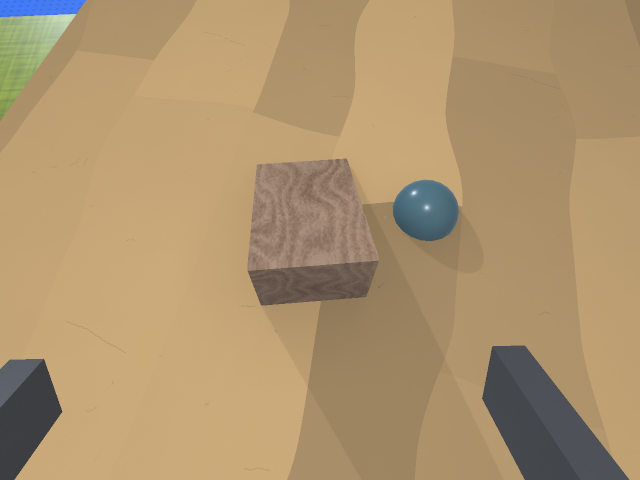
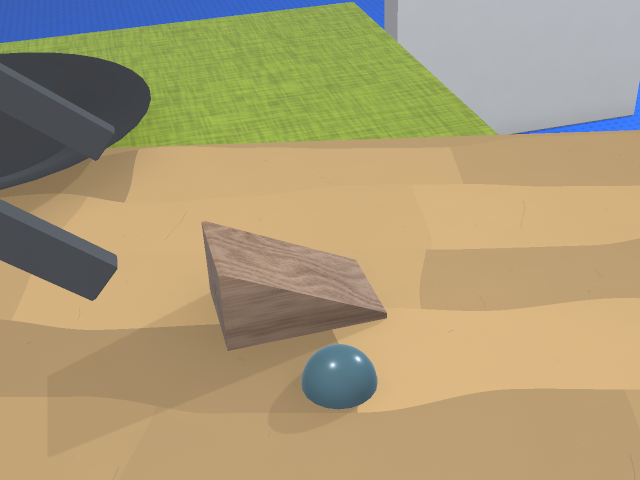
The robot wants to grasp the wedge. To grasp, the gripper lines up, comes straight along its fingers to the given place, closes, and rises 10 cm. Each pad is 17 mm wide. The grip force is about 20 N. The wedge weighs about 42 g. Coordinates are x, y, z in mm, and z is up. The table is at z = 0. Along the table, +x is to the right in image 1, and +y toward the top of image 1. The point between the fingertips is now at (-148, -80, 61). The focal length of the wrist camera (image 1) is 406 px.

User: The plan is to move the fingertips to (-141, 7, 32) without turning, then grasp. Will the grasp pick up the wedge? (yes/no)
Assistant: no

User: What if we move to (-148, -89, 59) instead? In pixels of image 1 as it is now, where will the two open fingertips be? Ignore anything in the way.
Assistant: (48, 424) and (489, 410)
